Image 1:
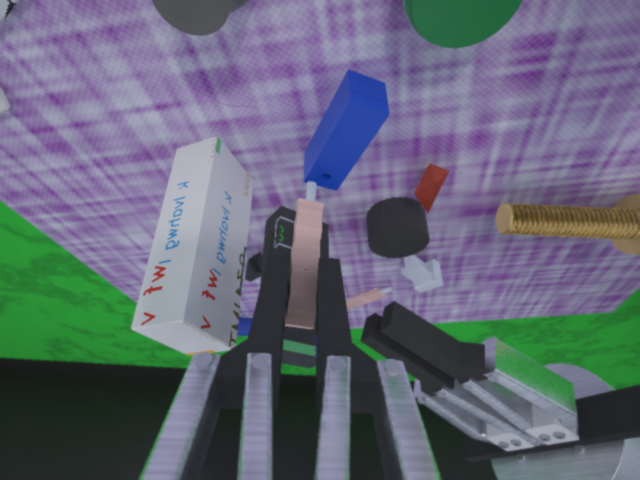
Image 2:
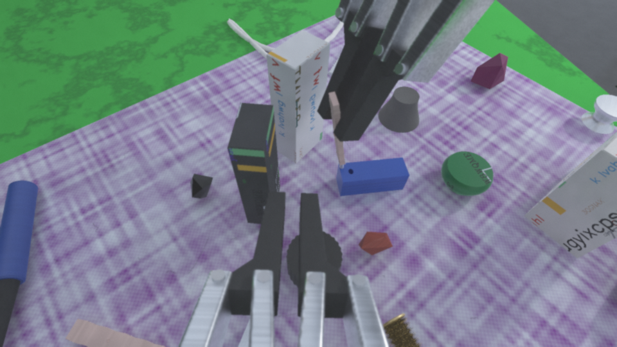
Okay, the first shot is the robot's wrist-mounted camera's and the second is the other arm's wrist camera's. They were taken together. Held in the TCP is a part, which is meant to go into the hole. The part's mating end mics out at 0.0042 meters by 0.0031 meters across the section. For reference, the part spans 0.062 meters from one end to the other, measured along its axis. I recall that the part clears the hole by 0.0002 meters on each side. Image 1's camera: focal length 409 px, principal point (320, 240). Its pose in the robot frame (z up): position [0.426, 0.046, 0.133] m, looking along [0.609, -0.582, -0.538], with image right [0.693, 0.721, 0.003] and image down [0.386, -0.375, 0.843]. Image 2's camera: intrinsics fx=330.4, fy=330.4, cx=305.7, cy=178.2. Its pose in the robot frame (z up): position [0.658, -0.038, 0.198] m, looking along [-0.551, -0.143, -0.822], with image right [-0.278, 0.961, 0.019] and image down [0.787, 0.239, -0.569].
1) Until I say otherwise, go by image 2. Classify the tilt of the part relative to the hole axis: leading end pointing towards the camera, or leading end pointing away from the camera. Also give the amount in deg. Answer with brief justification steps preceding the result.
Leading end at (341, 166)
50 mm back along its center line: (335, 114)
If it were straight, that would be at (351, 112)
The difference has a component of 3.5 px towards the camera
At about 1.28 px/mm, that's 3.5 / 1.28 = 2.7 mm
Its back end leans asin(2.7 / 50) = 3° that way, so its leading end points away from the camera
=> 3° away

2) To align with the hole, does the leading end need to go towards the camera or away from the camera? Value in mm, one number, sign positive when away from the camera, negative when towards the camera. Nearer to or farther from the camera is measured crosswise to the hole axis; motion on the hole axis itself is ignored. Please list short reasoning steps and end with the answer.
Image 2: leading end at (341, 166), hole at (350, 171)
Image 1: leading end at (311, 183), hole at (326, 176)
Let g be the gap along the axis, d the offset away from image 2's camera, and s the offset to the right in image 2
s ≈ -6.8 mm
In image 2 it looks 2.0 mm out along the axis: 0.6 g + 0.8 d + 0.02 s = 2.0
In image 1 it looks 2.8 mm out along the axis: 0.75 g - 0.46 d - 0.47 s = 2.8
Solving: g = 0.8 mm, d = 2.1 mm
=> -2.1

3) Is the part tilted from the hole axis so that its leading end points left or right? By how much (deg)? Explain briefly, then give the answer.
Leading end at (341, 166)
50 mm back along its center line: (335, 114)
If it were straight, that would be at (351, 112)
The difference has a component of 14.9 px left
At about 1.81 px/mm, that's 14.9 / 1.81 = 8.2 mm
Its back end leans asin(8.2 / 50) = 9° that way, so its leading end points right
=> 9° right

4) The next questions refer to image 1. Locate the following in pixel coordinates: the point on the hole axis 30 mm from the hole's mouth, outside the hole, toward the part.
(327, 235)

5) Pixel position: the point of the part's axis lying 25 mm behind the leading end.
(307, 236)

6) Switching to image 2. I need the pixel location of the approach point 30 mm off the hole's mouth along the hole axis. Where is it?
(357, 142)

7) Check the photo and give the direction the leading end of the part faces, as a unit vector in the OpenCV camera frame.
[0.15, 0.55, 0.82]

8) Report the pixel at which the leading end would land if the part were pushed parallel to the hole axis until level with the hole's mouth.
(341, 167)

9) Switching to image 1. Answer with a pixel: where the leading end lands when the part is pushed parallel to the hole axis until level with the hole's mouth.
(311, 181)

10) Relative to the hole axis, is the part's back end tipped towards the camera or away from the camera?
away
